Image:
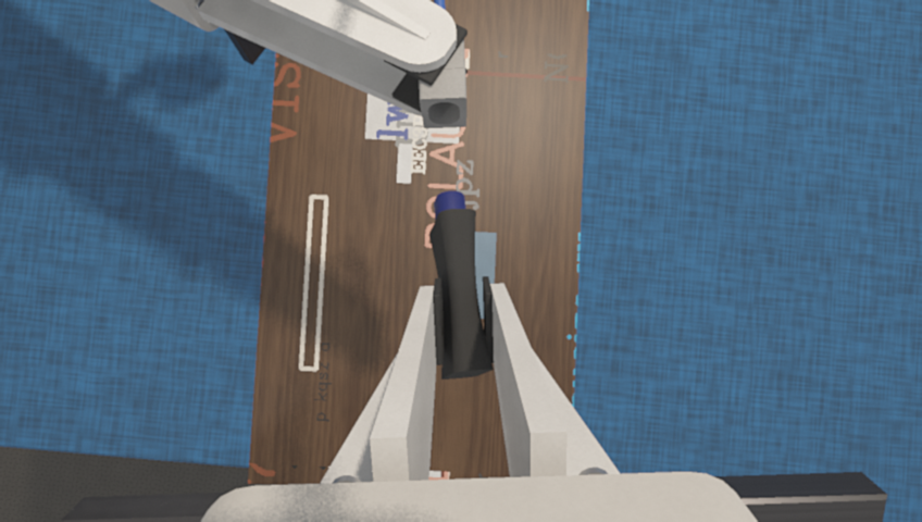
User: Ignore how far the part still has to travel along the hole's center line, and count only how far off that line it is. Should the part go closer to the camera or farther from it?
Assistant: Closer
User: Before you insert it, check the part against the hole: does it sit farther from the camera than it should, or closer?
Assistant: Farther
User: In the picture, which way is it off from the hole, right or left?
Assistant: right
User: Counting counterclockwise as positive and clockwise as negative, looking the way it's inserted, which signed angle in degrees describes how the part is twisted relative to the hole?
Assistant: -12.6°
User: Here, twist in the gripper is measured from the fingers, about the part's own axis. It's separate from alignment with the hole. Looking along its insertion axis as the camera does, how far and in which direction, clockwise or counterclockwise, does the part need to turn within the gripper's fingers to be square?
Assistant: It needs to turn 12.5° counterclockwise in the fingers.
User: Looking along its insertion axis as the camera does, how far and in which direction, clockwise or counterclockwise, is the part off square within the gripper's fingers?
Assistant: It's 12.5° clockwise off square in the fingers.
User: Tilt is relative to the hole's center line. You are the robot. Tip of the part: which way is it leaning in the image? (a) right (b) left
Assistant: b
